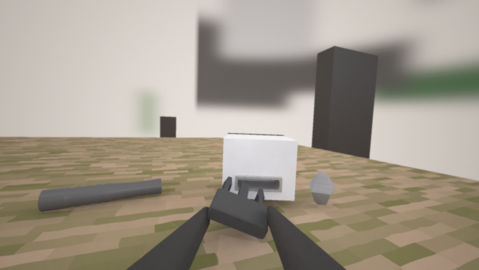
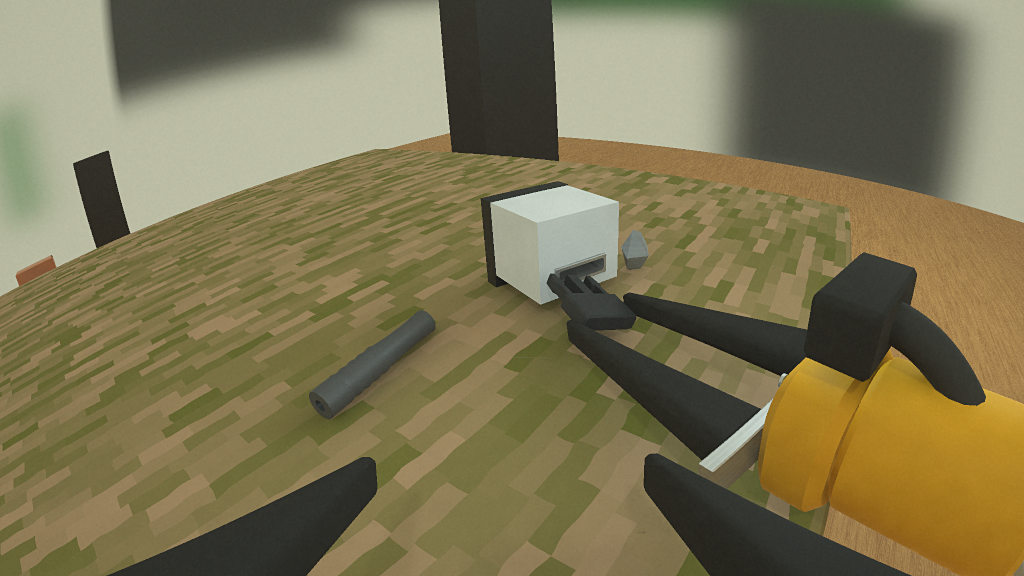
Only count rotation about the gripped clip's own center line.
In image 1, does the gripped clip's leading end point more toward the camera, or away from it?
away
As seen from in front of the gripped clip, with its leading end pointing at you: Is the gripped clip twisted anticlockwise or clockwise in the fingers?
anticlockwise
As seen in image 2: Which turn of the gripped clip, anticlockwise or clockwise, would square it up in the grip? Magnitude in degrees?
anticlockwise, 21°
